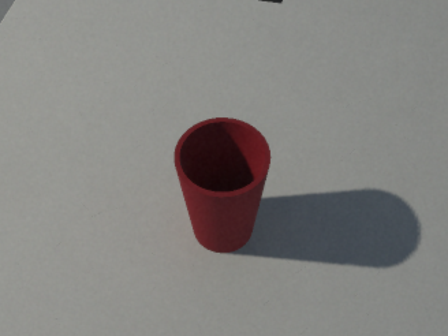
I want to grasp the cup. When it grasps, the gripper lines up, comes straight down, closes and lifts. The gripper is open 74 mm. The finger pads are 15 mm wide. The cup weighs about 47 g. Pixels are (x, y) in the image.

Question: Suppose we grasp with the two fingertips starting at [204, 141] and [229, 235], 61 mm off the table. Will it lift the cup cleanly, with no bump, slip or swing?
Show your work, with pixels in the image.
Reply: Way in: clear.
The fingers overlap it by 27 mm from their tips.
Width at the pads: 58 mm
Once gripped, the pads press on it about 5° from head-on.
Weight: about 47 g
Center of mass: [222, 194], 5 mm horizontally from the middle of where it's gripped
The pads can hold that.
Answer: Yes
